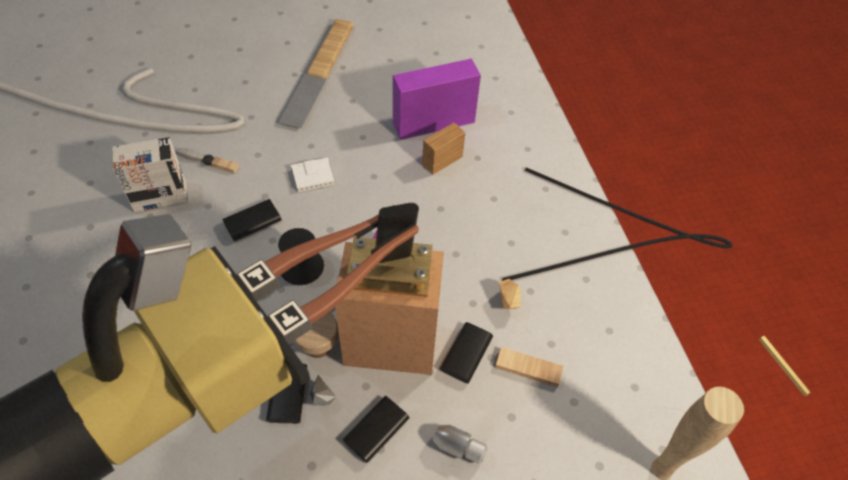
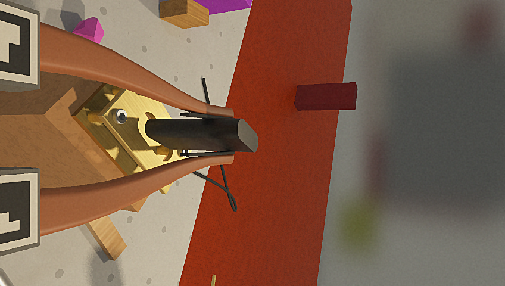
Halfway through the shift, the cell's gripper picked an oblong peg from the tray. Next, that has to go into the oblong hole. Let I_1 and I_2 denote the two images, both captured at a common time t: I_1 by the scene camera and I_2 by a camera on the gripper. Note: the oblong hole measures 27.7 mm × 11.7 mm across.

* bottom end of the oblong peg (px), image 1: [393, 254]
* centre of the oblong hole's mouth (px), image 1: [392, 258]
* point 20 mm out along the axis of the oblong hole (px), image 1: [392, 240]
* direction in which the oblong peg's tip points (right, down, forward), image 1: [-0.11, 0.62, 0.77]
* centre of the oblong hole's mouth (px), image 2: [156, 137]
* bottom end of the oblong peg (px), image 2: [161, 134]
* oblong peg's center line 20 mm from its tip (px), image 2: [199, 135]
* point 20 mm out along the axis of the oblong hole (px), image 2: [192, 138]
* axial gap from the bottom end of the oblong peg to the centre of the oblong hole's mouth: 1.4 mm
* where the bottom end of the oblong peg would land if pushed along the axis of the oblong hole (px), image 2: [158, 134]
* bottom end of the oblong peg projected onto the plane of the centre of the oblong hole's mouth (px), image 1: [393, 256]
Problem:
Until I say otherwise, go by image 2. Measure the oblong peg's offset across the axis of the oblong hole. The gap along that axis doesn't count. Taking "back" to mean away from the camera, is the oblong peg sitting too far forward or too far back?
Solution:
too far back
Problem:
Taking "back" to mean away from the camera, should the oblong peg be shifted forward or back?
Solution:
forward
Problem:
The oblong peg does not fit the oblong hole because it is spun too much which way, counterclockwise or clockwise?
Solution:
counterclockwise
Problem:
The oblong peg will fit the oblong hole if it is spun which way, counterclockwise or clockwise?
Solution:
clockwise
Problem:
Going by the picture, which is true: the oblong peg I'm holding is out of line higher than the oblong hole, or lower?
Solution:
higher
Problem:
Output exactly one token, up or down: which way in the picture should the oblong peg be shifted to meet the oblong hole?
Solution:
down
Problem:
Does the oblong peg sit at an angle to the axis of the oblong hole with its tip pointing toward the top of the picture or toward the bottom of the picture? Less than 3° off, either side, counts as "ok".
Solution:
ok
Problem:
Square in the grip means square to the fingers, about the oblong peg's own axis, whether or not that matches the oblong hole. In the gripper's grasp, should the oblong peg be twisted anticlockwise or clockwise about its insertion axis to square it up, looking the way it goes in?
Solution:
Anticlockwise
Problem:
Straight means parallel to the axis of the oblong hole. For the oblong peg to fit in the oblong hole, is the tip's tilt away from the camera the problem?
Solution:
No
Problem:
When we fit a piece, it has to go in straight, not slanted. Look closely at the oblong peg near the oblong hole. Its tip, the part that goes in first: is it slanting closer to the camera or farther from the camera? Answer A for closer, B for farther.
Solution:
A
